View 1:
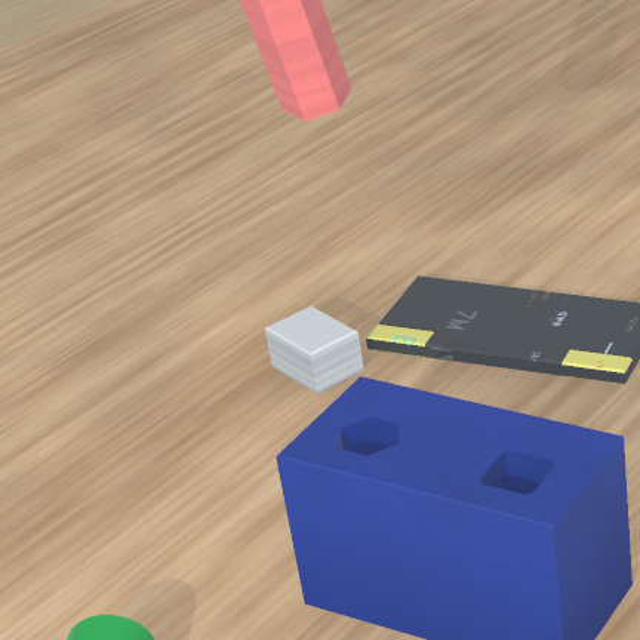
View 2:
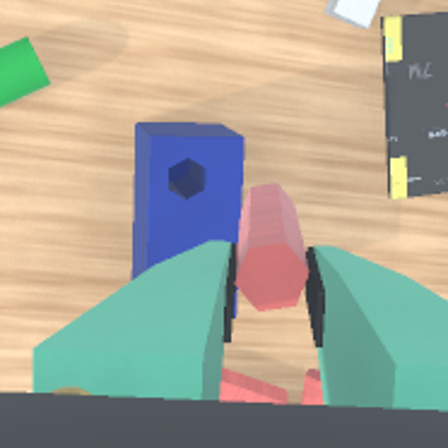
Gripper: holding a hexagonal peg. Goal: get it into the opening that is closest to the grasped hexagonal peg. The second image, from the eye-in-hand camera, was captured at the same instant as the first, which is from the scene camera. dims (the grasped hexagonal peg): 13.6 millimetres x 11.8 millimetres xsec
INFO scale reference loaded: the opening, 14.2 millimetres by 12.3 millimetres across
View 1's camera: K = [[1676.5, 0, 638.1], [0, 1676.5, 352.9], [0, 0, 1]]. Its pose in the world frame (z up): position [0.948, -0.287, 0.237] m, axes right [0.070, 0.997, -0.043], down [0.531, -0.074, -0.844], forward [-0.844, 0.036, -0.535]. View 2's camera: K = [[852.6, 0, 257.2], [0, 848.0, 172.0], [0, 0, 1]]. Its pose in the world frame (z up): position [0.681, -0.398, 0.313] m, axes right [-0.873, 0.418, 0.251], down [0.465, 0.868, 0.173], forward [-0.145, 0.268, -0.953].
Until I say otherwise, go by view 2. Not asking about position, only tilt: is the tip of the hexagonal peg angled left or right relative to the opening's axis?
right

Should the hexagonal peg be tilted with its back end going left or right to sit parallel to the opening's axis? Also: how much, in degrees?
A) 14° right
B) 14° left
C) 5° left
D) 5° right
A

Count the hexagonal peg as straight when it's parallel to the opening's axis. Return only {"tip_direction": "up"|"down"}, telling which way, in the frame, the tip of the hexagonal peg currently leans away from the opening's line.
{"tip_direction": "down"}

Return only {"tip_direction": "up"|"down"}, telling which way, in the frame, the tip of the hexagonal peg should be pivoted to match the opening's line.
{"tip_direction": "up"}

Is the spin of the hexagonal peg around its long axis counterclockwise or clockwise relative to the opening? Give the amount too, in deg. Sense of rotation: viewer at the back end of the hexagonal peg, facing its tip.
19° clockwise

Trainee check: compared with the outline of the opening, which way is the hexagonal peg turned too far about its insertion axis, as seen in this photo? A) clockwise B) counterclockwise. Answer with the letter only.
A

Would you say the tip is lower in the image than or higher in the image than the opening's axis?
higher

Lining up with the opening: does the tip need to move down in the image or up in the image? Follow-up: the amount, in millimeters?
5 mm down
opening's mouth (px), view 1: x=368, y=435
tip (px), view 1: x=317, y=98
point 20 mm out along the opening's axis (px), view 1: x=355, y=354
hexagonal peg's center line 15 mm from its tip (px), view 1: x=292, y=33
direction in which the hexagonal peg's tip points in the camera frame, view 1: [0.16, 0.69, 0.70]
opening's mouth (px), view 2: x=187, y=178
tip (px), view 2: x=267, y=207
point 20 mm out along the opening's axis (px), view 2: x=198, y=190
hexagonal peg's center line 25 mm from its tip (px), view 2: x=268, y=228
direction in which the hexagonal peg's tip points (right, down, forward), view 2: [0.00, -0.15, 0.99]
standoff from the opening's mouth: 71 mm
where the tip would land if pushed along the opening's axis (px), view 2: x=211, y=162
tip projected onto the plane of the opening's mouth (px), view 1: x=366, y=410
